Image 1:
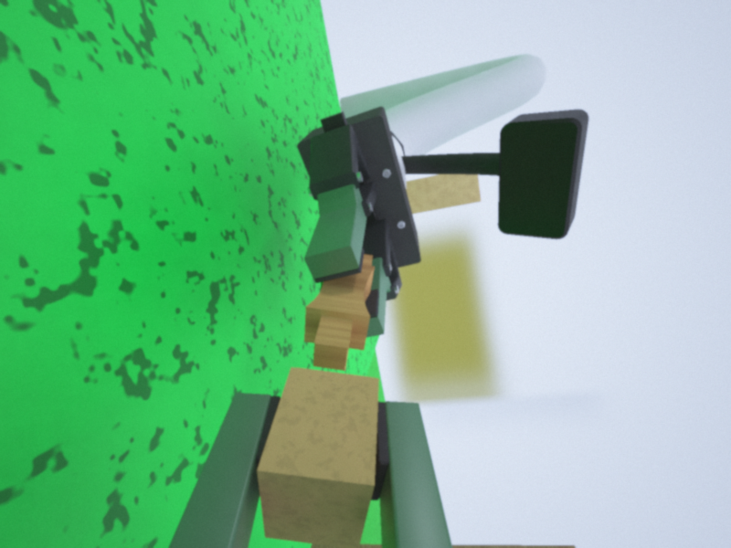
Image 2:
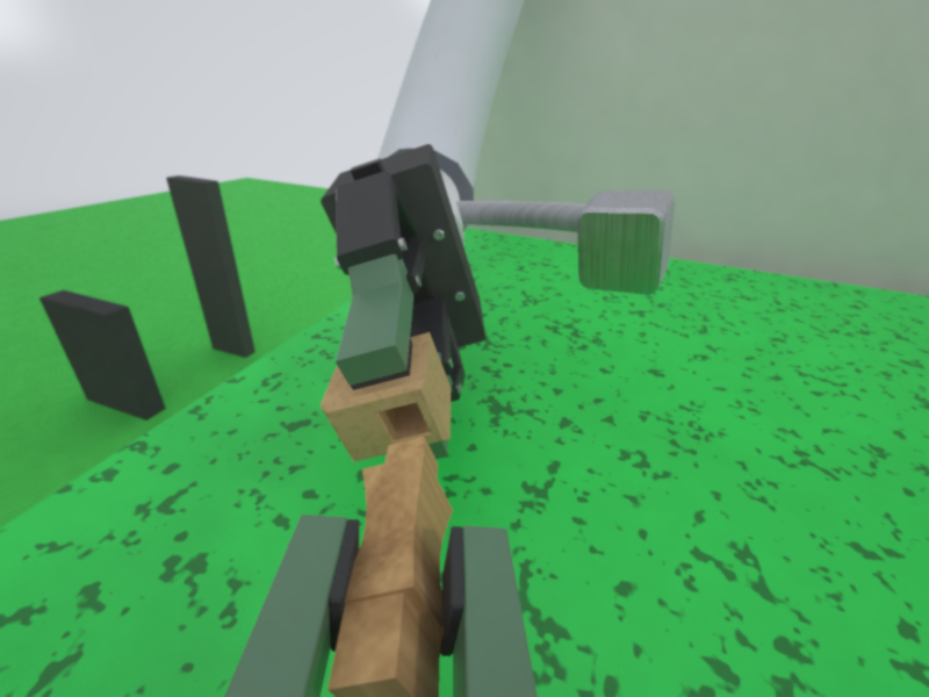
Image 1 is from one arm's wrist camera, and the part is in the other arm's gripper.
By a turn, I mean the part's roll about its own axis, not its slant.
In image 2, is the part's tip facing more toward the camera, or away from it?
Away
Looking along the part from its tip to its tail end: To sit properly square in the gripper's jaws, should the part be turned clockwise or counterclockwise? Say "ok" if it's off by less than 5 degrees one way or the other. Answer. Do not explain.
Counterclockwise
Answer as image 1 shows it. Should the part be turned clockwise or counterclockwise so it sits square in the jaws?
Counterclockwise
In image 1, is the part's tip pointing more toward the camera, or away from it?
Toward
